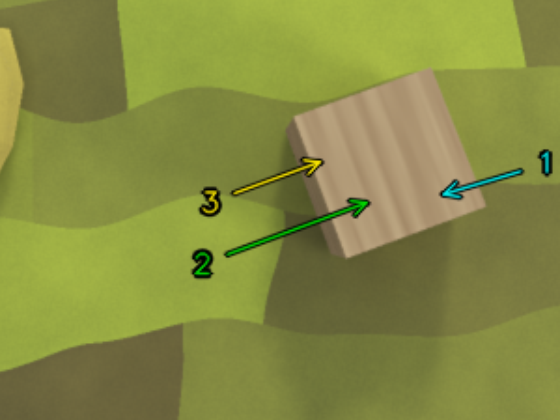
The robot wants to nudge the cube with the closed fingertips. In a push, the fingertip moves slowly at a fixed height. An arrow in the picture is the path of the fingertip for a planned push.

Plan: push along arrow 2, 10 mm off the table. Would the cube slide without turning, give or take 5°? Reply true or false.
false
